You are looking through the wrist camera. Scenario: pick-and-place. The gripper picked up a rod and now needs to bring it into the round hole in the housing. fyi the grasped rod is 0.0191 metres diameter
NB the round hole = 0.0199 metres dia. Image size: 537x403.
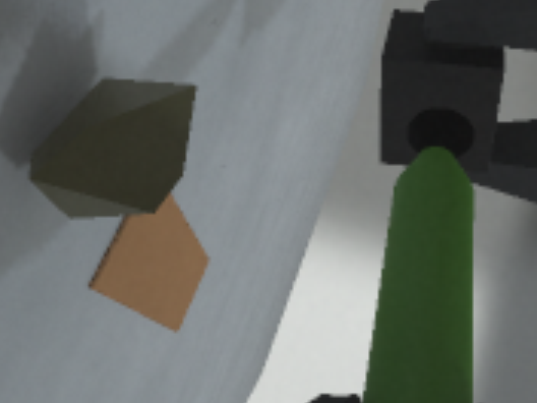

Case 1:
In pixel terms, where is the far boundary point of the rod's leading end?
(435, 172)
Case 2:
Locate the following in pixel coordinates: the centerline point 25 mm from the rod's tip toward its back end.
(430, 236)
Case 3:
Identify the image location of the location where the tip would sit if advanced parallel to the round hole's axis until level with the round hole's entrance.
(441, 107)
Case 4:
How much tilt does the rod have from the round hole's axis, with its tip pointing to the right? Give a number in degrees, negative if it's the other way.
-1
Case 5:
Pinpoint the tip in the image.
(436, 159)
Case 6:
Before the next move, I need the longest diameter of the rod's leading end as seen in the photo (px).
35
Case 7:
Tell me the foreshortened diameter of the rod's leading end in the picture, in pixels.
26
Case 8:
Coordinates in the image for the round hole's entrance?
(440, 135)
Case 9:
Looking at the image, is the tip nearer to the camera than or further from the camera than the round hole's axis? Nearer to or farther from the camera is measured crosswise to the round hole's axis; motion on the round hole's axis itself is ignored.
Nearer
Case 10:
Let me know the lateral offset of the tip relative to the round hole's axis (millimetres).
10
